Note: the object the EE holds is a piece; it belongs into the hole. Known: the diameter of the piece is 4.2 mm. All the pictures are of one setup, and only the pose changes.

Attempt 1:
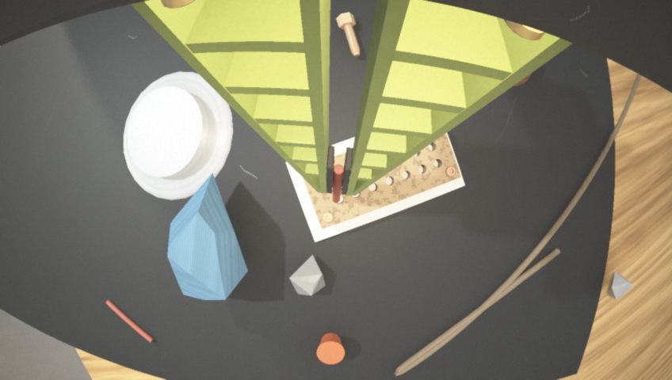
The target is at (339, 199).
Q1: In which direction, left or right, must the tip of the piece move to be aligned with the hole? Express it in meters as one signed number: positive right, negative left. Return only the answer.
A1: 0.0016
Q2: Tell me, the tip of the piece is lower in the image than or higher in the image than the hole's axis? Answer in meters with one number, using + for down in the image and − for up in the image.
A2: -0.0002

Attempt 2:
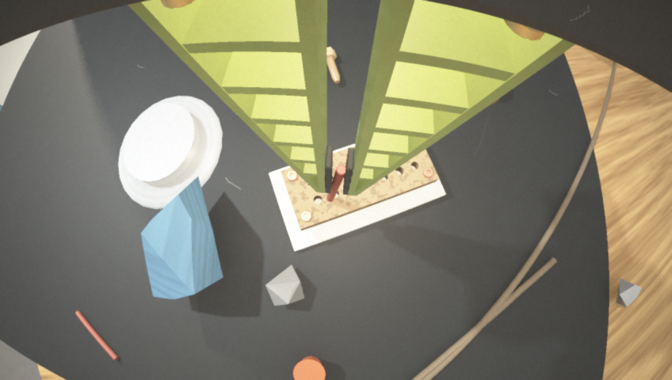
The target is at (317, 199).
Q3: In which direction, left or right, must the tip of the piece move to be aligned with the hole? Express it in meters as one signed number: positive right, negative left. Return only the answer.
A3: -0.0068

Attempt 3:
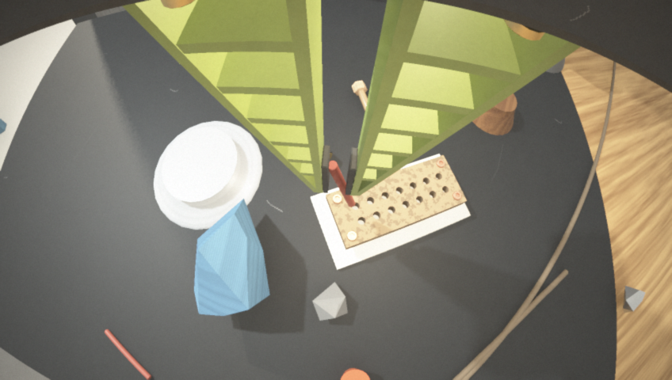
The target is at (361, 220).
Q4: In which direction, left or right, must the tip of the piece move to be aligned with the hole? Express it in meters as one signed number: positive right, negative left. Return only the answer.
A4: 0.0084
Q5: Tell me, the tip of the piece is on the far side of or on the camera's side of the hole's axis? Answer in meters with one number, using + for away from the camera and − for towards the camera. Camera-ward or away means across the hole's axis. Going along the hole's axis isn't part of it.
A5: 0.0010

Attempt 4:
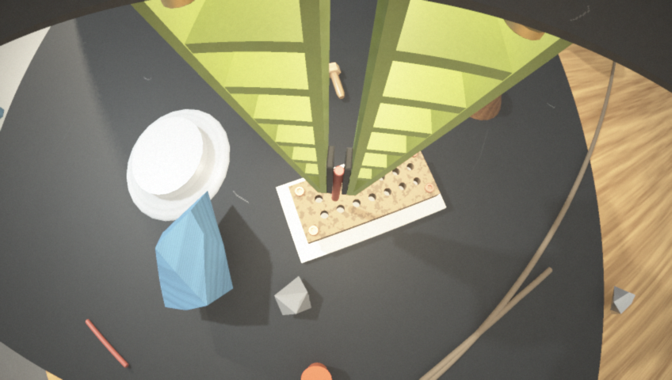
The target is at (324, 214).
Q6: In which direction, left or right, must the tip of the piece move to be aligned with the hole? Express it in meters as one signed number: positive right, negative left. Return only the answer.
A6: -0.0060
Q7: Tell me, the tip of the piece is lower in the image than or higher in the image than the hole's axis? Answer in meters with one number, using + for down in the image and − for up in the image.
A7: -0.0066

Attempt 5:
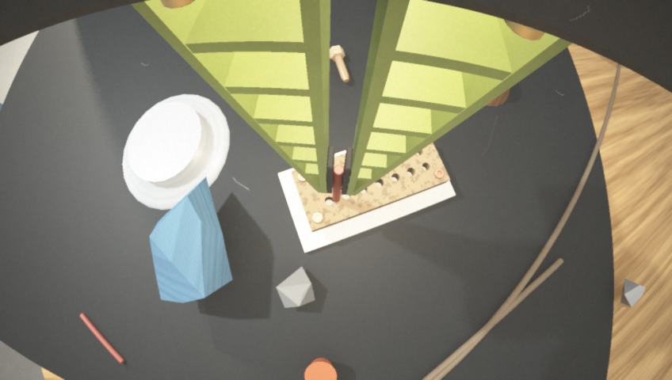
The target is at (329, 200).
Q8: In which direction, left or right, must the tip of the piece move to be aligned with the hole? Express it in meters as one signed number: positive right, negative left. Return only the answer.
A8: -0.0038
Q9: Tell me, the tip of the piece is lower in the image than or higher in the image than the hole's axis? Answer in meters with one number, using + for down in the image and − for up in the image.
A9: -0.0009

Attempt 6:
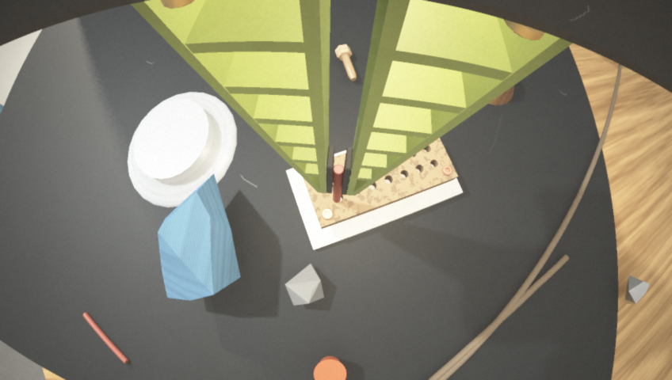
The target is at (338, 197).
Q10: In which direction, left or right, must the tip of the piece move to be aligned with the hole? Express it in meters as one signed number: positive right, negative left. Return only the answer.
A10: 0.0011
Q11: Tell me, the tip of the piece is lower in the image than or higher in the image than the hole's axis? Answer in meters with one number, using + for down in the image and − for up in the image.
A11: 0.0012

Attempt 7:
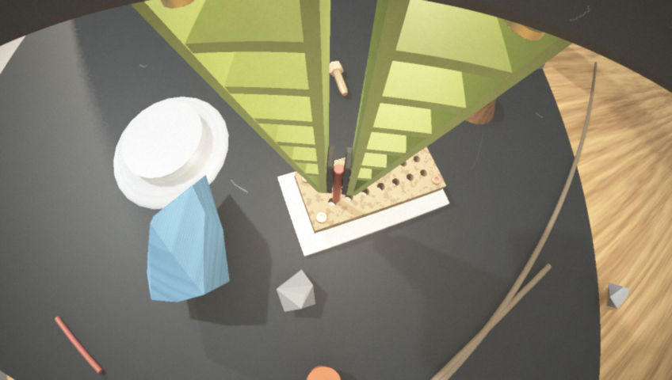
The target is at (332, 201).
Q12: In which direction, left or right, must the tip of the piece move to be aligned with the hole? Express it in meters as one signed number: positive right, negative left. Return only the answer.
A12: -0.0014
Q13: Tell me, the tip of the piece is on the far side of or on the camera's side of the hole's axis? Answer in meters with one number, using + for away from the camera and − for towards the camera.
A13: 0.0010

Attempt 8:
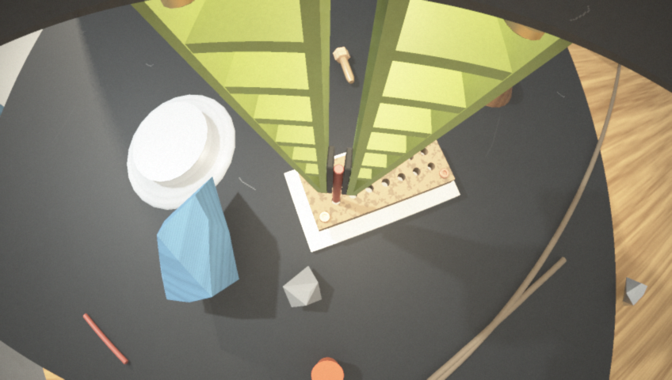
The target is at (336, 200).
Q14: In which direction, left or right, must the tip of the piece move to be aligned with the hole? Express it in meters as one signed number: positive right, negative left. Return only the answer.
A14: 0.0000
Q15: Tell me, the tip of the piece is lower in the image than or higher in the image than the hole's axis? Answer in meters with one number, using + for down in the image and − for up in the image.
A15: 0.0000
